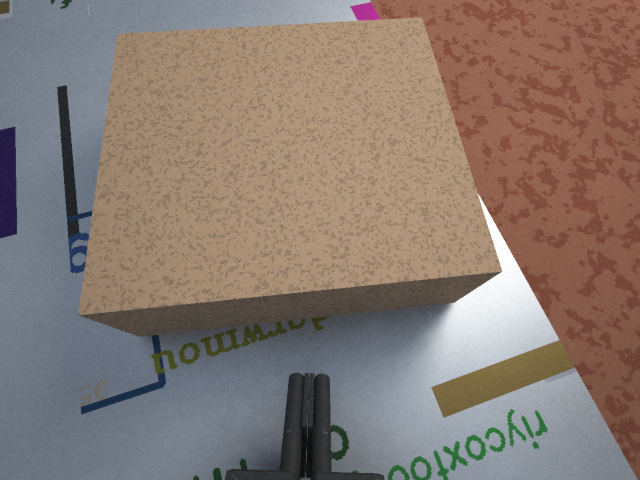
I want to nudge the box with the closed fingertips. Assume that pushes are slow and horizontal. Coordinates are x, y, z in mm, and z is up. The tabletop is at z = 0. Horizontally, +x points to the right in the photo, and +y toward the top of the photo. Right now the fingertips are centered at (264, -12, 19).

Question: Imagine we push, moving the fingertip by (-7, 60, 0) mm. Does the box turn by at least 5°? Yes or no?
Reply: No
